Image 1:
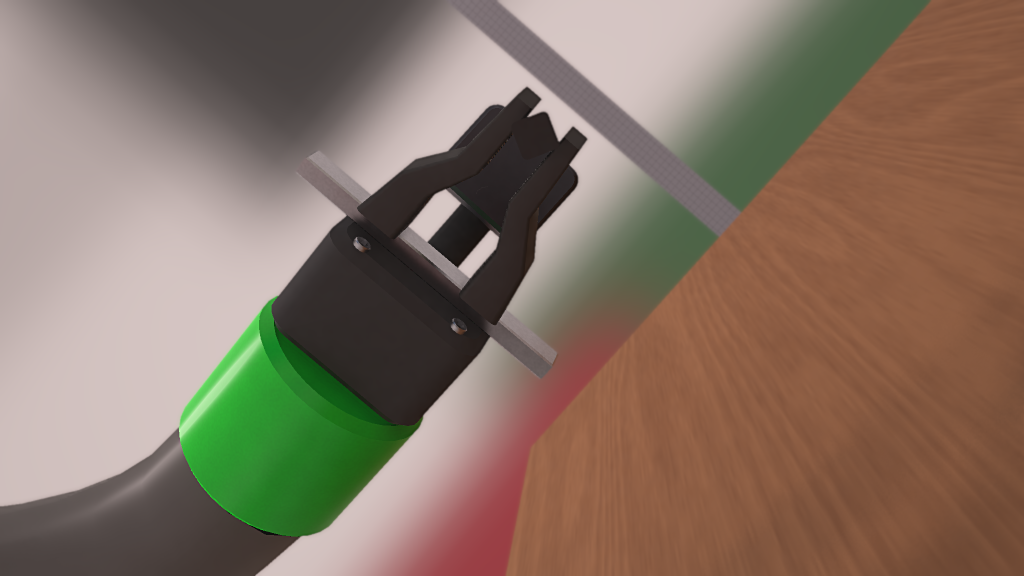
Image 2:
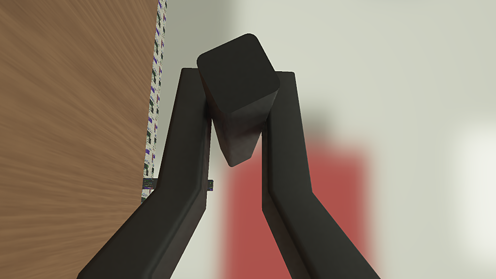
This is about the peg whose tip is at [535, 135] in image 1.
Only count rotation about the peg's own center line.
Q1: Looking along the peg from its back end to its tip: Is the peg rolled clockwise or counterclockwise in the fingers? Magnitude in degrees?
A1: 28° counterclockwise
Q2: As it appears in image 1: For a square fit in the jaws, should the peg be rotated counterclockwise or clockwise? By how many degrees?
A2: 28° counterclockwise
